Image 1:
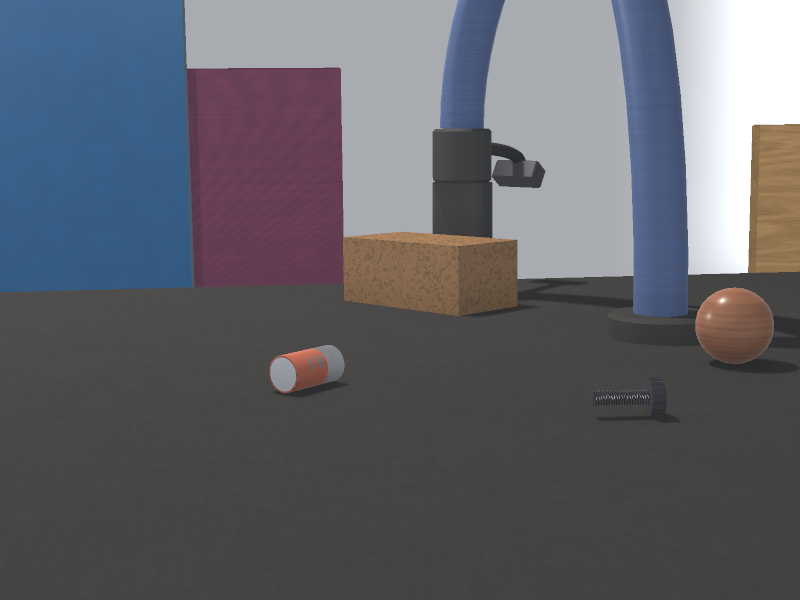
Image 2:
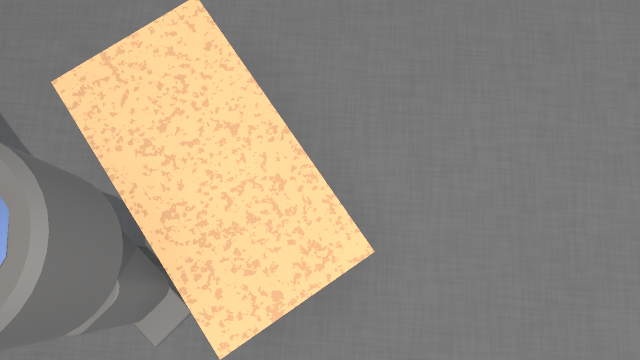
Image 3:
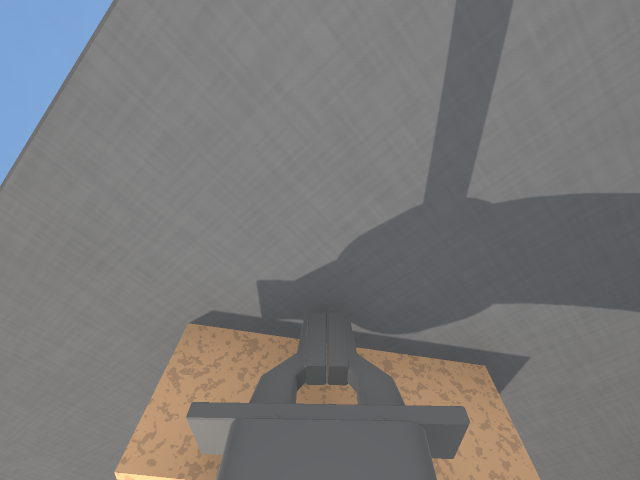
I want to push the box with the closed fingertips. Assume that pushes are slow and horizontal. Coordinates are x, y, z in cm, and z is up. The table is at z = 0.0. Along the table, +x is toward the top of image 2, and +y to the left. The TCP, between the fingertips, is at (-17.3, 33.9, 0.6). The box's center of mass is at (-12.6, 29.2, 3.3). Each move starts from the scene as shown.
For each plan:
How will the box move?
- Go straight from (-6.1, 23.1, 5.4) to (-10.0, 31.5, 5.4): It slides, and turns counterclockwise by about 30° (seen from above).
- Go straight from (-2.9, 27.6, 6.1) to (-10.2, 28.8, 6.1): It slides, and turns counterclockwise by about 10° (seen from above).
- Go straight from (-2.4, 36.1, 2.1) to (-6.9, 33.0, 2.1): It slides along with almost no turn.
